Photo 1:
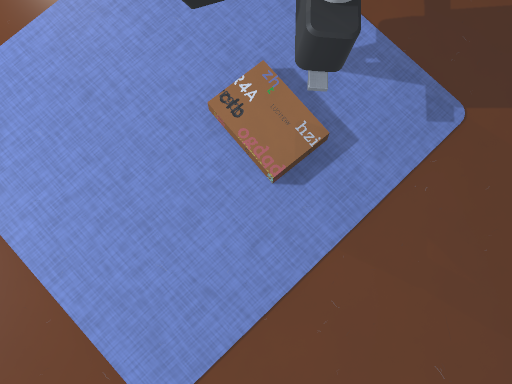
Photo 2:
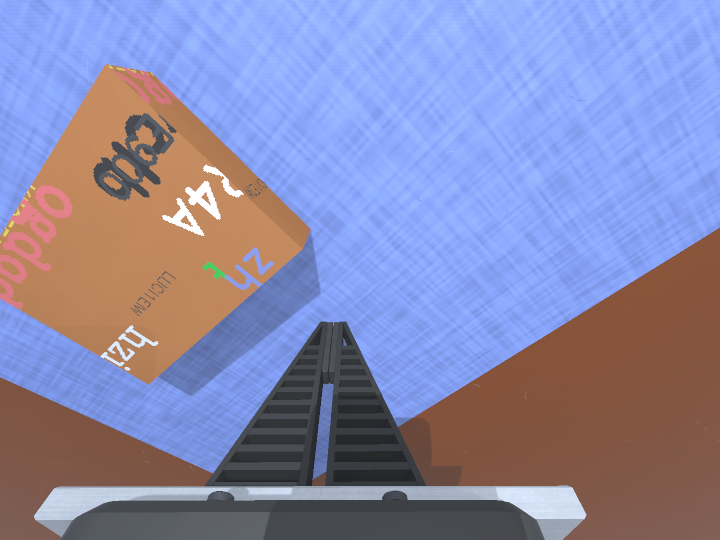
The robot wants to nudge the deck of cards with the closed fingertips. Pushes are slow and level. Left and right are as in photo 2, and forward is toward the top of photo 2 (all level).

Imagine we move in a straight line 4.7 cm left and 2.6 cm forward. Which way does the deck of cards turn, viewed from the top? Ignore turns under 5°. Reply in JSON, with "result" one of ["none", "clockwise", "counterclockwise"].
{"result": "none"}
